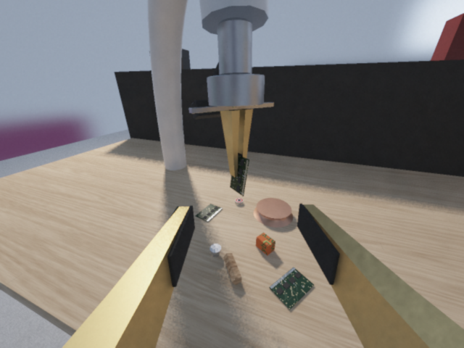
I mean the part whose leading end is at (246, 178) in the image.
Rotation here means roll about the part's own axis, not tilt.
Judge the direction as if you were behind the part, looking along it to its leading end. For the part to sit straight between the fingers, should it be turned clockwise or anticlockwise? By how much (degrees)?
Clockwise, 11°
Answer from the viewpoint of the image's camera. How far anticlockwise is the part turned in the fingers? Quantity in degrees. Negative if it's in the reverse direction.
-11
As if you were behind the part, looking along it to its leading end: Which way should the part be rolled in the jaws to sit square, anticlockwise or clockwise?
Clockwise
